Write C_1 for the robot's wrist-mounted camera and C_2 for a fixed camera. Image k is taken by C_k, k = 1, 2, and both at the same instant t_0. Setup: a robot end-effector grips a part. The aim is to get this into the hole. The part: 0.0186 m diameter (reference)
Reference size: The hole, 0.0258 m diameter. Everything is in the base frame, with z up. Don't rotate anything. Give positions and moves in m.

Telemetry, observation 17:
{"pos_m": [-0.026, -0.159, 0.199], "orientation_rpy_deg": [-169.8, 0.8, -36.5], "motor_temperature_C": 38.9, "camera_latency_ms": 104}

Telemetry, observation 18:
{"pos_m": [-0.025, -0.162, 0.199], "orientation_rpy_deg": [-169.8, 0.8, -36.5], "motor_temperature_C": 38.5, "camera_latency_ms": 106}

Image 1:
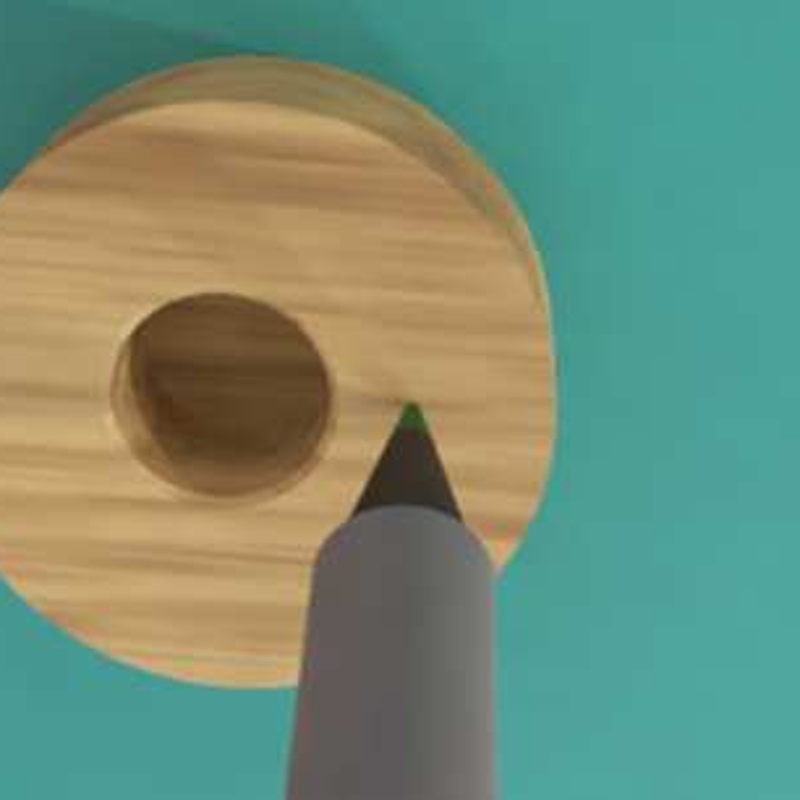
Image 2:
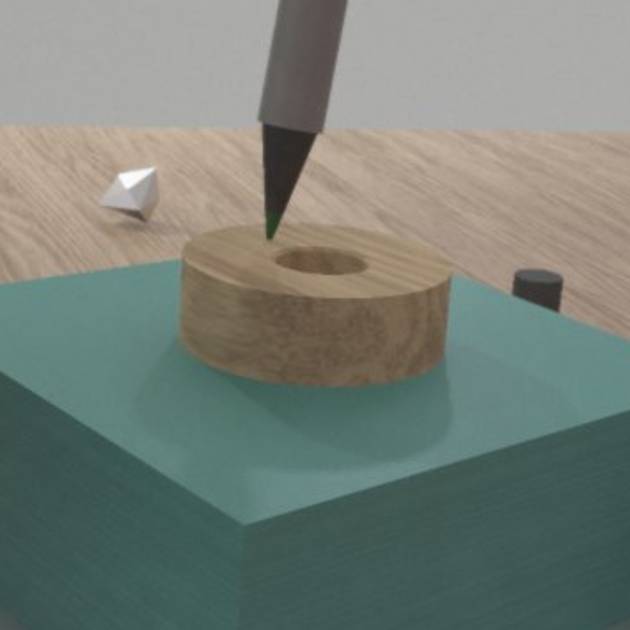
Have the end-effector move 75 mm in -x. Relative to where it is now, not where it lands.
[-0.075, 0.000, 0.000]
